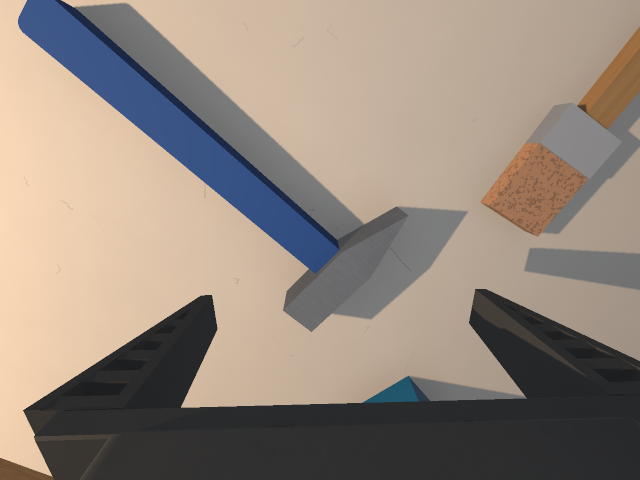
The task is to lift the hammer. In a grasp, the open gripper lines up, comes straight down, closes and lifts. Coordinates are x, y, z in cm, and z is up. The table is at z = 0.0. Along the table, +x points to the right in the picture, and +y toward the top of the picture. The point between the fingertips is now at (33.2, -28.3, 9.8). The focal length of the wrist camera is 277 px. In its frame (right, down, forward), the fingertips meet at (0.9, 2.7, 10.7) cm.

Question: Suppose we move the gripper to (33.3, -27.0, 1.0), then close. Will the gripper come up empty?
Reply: Yes

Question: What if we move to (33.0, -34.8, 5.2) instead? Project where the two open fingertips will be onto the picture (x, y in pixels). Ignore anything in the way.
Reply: (249, 359) and (408, 355)

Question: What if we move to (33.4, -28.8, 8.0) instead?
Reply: (233, 298) and (452, 293)

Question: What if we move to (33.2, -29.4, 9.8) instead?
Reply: (218, 336) and (467, 330)

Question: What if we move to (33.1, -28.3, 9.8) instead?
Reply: (210, 312) and (468, 306)

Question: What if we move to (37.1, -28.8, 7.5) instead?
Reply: (315, 292) and (524, 287)

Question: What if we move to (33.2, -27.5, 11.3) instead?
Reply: (195, 318) and (501, 311)

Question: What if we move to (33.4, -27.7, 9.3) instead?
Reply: (221, 293) and (471, 287)
